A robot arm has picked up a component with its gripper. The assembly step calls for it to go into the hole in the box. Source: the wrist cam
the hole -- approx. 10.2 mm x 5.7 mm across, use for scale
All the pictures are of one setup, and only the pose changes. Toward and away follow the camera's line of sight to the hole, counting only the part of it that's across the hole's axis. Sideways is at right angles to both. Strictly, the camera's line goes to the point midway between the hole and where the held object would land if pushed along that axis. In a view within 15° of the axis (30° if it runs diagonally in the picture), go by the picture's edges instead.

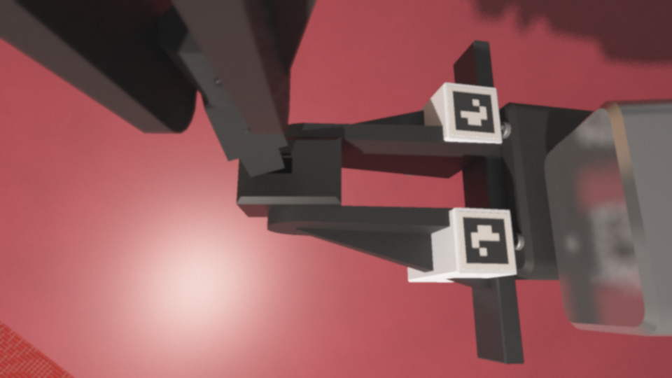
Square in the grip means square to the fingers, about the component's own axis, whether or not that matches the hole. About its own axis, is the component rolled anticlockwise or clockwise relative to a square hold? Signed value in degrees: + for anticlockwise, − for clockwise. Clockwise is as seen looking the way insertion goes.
16
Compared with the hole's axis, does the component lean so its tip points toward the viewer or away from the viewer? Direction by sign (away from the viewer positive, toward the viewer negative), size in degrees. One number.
0
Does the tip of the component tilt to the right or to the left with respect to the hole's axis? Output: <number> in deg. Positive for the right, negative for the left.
0
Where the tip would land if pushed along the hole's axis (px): (266, 165)

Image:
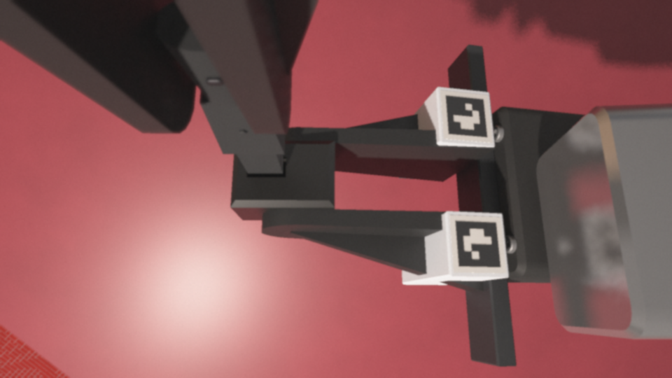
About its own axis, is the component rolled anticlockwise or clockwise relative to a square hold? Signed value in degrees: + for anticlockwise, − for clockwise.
0
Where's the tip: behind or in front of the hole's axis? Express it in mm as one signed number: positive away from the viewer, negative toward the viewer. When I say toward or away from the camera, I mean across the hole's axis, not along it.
0
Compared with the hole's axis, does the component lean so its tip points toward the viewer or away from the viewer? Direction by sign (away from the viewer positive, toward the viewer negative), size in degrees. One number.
0
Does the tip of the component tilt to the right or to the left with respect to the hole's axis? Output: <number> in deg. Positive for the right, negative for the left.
0
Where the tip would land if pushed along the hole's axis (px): (266, 167)

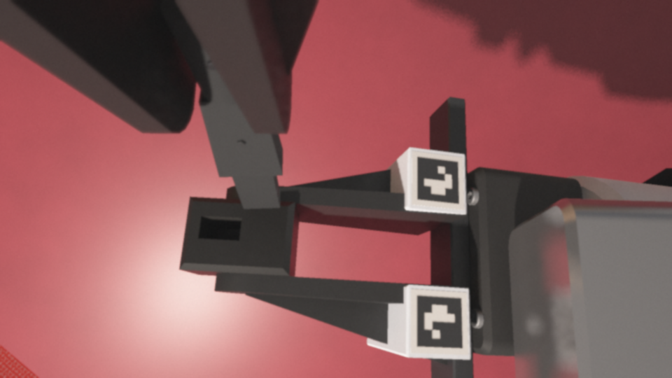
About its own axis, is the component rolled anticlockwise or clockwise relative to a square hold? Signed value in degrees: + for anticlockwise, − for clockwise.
2
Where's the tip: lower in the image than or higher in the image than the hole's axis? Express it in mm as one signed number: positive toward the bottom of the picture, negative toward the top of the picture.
-7
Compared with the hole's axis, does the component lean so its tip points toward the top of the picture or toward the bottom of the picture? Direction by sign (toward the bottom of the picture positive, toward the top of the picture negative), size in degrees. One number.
14
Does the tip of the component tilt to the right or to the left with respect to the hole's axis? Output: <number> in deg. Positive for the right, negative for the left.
0
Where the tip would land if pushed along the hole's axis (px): (262, 201)

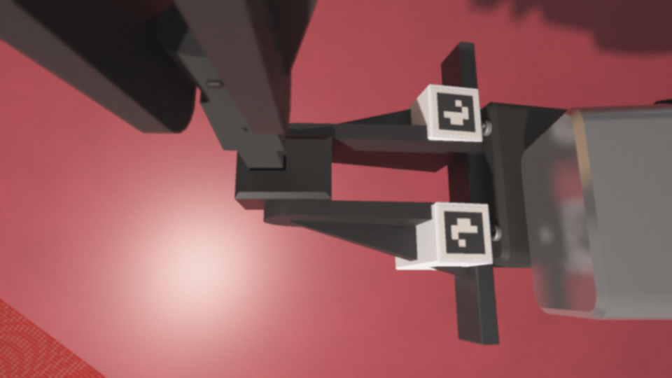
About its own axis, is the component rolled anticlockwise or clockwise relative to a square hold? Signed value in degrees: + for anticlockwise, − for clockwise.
0
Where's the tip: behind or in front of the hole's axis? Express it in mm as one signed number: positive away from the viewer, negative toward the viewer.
-2
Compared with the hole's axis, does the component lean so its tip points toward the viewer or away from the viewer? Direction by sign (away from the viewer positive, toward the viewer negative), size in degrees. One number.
0
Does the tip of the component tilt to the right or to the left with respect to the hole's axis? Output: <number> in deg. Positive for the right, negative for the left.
0
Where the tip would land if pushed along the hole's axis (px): (270, 169)

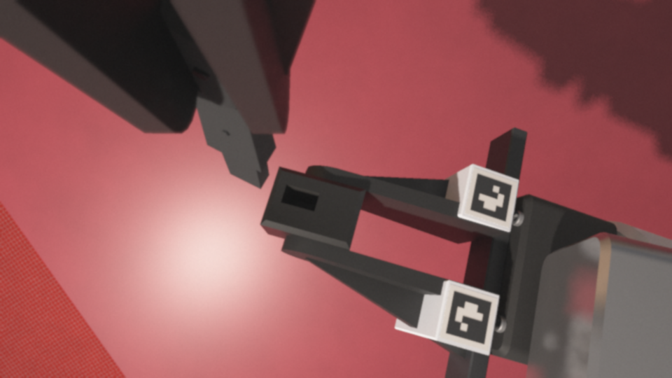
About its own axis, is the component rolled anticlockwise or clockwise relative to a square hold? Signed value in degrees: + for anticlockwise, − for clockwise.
-27
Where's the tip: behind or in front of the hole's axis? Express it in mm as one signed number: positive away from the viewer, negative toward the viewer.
7
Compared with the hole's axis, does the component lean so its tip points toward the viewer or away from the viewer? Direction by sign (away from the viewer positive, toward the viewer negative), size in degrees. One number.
-2
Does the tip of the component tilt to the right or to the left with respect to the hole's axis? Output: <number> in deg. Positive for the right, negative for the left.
-5
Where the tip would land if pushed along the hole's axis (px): (259, 191)

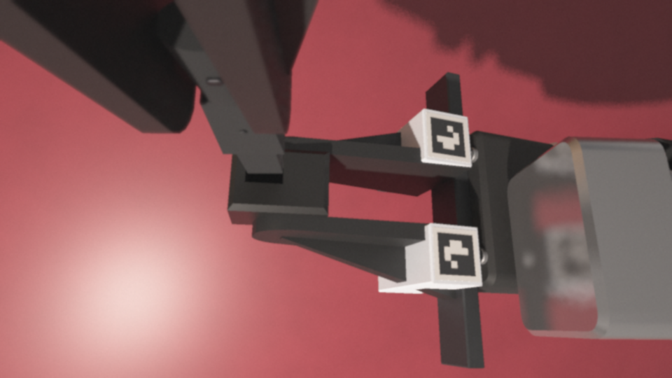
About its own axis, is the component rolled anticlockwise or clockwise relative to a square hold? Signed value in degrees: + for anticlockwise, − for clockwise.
0
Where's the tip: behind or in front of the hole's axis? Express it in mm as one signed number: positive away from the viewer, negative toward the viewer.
0
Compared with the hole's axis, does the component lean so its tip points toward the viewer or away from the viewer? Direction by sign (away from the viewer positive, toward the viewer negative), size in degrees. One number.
1
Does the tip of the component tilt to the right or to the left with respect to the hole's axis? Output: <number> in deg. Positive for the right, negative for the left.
8
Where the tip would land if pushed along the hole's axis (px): (265, 172)

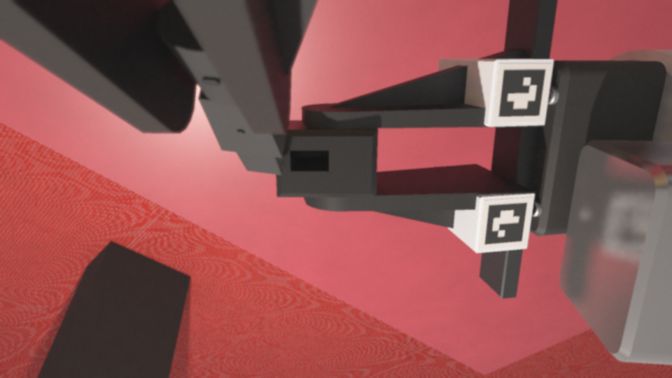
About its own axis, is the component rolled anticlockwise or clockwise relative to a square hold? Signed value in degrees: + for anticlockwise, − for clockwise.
-7
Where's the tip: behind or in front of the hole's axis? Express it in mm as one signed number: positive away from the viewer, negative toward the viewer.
6
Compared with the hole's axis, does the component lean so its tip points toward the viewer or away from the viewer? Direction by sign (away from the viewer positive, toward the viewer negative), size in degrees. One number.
30
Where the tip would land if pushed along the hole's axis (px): (266, 164)

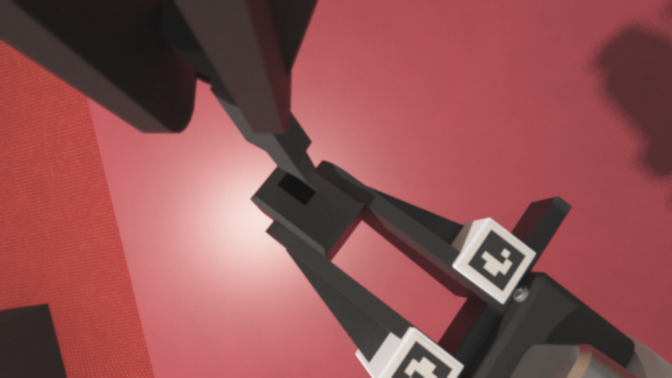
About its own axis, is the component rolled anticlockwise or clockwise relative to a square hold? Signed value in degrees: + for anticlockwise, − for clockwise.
-31
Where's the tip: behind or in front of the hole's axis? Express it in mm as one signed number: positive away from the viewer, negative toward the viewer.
1
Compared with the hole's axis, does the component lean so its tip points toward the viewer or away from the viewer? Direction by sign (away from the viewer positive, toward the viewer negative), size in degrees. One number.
-3
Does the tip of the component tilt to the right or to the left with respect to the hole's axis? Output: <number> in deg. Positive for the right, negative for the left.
5
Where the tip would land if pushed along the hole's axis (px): (302, 179)
